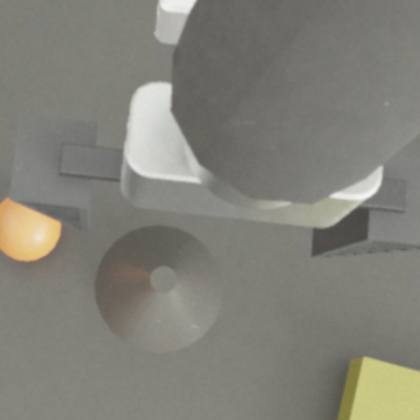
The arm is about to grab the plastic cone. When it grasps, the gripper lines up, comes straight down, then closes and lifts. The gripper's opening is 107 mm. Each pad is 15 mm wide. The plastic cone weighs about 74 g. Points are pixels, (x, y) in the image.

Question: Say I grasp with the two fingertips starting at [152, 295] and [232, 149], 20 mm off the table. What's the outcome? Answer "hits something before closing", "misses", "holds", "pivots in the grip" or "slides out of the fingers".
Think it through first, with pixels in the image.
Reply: Way in: a finger hits the plastic cone at [155, 292].
Answer: hits something before closing
